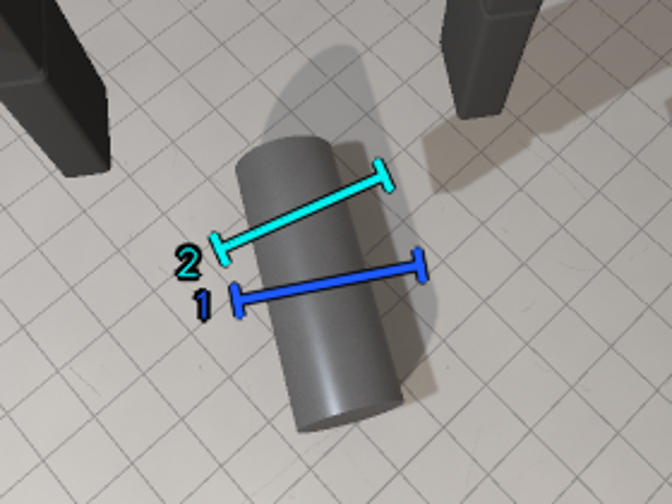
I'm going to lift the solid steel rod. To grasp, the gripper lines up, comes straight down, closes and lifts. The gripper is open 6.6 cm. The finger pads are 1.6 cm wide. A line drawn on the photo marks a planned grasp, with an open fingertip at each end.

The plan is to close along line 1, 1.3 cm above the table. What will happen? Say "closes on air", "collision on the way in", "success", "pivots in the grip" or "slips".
success
